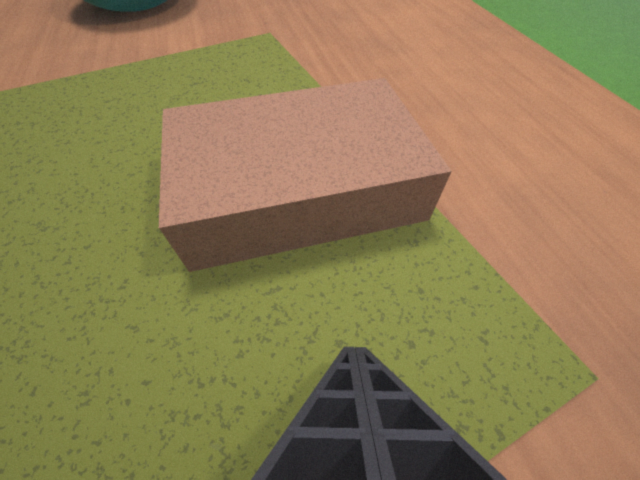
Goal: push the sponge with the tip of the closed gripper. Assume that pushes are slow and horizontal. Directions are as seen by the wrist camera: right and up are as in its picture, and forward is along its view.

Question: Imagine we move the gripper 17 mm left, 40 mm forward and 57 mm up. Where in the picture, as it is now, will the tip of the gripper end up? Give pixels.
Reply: (304, 195)

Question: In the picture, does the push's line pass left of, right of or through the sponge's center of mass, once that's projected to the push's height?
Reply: Through it

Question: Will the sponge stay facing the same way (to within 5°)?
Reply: Yes
